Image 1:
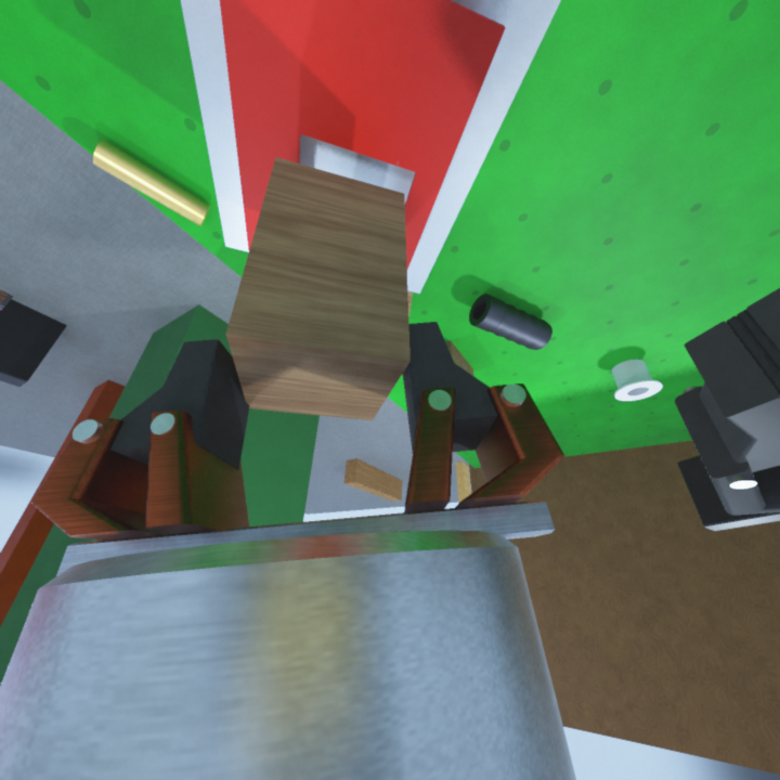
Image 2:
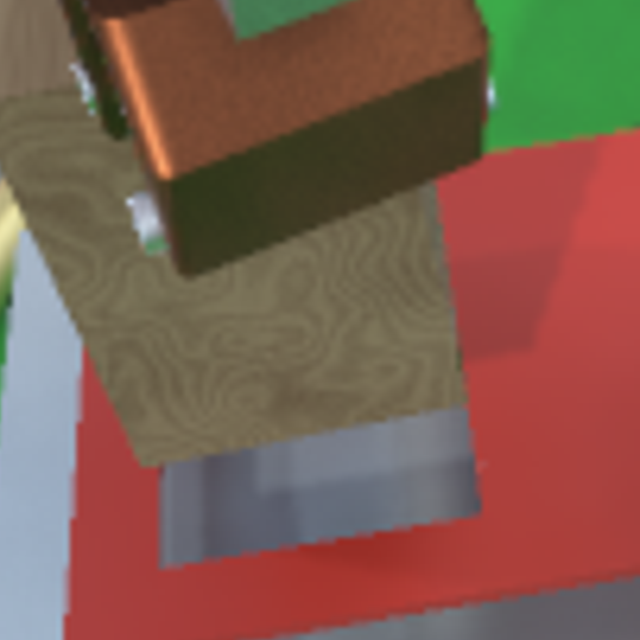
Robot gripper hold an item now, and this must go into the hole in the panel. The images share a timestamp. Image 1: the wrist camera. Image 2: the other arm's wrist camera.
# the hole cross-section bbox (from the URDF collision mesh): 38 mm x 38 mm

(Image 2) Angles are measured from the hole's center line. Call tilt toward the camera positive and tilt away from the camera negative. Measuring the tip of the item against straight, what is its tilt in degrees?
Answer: -2°
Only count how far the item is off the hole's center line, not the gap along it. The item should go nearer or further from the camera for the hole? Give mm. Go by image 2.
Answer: Nearer, 3.8 mm.
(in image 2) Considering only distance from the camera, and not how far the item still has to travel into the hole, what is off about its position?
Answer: It is too far from the camera
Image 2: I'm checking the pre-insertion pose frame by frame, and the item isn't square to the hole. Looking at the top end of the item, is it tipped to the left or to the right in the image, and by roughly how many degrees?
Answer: To the left, about 3°
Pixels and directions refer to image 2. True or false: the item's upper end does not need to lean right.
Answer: false
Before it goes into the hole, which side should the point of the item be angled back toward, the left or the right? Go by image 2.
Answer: It should be angled back toward the left.
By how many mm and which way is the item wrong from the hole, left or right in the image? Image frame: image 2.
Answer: 1.0 mm right
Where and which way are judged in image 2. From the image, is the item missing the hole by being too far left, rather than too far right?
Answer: No
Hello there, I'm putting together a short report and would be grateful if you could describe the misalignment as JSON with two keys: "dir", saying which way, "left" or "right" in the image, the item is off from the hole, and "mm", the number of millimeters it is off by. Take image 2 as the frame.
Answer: {"dir": "right", "mm": 1.0}
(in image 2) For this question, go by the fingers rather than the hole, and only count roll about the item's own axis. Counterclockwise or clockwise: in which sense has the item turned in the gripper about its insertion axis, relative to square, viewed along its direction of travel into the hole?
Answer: Clockwise
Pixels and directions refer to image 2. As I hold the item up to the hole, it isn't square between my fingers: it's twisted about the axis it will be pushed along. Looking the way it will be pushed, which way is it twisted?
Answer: Clockwise
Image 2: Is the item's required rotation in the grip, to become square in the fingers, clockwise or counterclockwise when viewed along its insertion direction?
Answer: Counterclockwise
